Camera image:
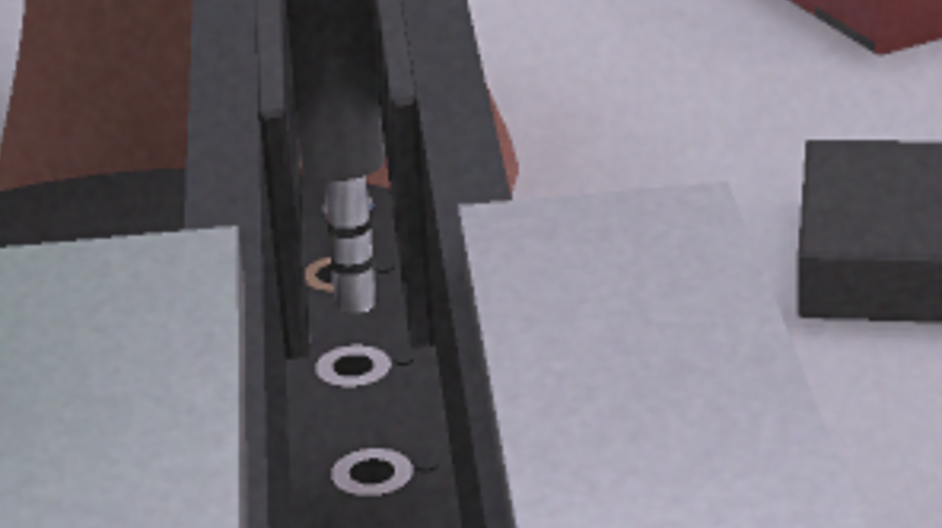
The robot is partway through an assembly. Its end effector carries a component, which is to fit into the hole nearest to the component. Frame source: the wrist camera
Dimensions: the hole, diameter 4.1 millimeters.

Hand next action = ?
It's lined up and straight, so slide it straight in.
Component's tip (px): (356, 307)
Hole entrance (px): (372, 472)
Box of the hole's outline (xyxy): [349, 459, 395, 485]
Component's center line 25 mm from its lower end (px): (331, 38)
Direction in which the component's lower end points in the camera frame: [0.11, 0.87, 0.48]
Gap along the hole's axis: 16.9 mm
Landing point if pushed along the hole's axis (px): (371, 472)
